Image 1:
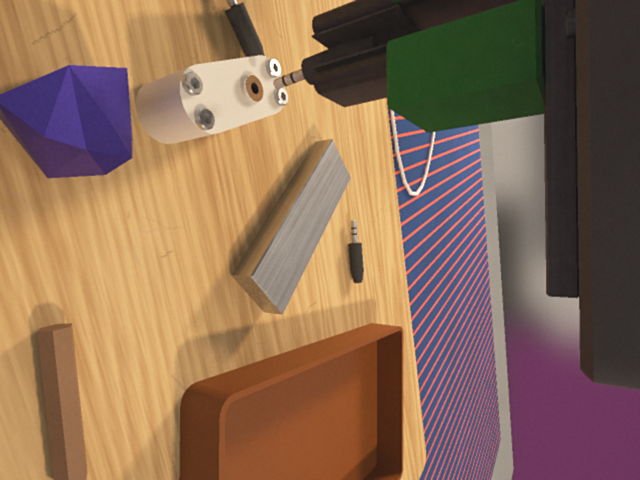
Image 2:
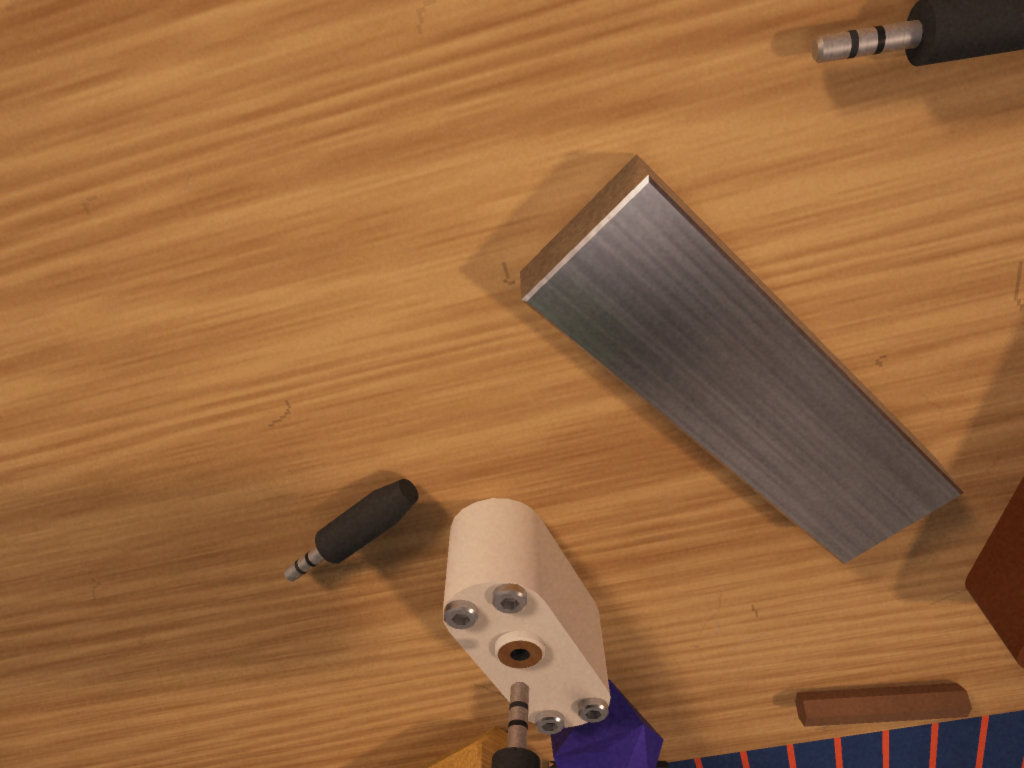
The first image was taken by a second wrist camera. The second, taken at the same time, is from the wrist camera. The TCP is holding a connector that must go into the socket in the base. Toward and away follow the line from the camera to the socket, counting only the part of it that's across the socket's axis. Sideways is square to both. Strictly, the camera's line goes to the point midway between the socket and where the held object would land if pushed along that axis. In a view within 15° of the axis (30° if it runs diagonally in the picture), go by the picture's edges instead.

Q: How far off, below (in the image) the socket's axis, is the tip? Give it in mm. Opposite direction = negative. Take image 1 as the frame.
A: 0.7

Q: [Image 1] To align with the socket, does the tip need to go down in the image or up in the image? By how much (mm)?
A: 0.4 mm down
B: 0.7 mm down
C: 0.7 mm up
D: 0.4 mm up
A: C

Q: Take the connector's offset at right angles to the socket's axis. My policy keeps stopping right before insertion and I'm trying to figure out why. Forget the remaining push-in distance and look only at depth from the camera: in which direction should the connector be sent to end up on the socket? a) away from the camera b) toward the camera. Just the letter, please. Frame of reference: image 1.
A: b

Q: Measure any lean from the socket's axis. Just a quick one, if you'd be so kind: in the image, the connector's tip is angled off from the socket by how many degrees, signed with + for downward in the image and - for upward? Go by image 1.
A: +3°

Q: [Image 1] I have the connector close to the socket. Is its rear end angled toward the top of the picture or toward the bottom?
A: Top

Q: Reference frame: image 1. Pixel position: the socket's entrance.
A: [254, 88]

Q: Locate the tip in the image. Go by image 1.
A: [275, 84]

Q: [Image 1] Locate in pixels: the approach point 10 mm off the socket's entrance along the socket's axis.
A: [276, 81]

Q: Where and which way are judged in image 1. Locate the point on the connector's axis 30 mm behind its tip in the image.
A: [352, 55]

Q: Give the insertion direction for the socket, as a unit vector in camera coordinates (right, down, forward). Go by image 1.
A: [-0.83, 0.01, 0.55]

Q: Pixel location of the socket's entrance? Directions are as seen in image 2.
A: [520, 654]

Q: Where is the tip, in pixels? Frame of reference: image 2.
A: [520, 685]

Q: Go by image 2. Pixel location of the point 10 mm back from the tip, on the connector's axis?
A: [517, 737]

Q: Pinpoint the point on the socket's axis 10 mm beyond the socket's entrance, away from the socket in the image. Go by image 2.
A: [521, 701]

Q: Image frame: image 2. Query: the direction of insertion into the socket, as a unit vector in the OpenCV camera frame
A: [-0.01, -0.55, 0.83]

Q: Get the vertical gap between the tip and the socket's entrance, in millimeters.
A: 7.9 mm

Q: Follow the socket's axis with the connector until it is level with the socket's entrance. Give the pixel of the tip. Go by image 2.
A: [519, 649]

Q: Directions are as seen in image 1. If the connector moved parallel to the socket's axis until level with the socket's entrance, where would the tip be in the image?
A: [258, 89]
